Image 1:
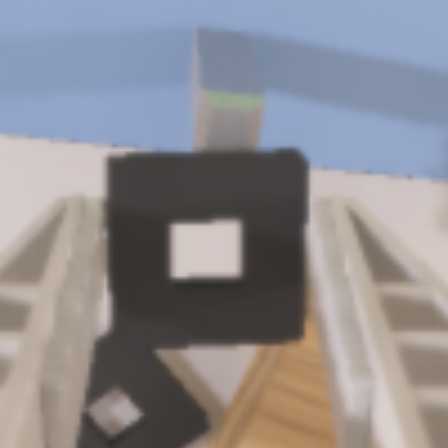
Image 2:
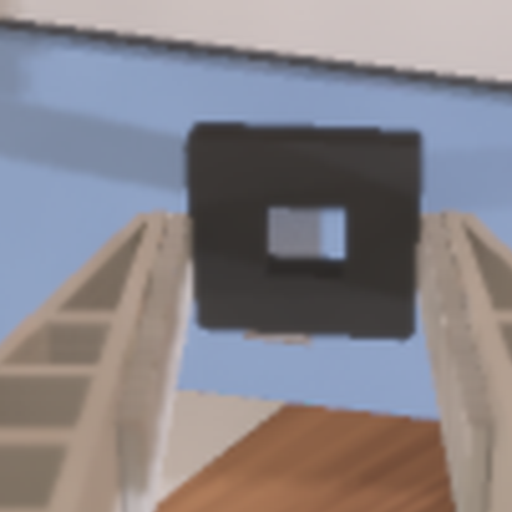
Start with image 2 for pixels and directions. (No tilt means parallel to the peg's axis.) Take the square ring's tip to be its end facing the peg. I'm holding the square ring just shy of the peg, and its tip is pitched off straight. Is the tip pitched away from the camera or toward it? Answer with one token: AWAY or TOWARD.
TOWARD
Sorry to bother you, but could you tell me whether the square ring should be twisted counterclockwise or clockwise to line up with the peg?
Clockwise
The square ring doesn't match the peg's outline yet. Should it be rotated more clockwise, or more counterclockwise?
It should be rotated more clockwise.
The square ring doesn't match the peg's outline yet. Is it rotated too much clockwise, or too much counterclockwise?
It's rotated too much counterclockwise.
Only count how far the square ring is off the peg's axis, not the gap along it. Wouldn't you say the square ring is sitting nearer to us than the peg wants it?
Yes
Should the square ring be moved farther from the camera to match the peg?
Yes
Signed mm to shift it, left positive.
2.2 mm
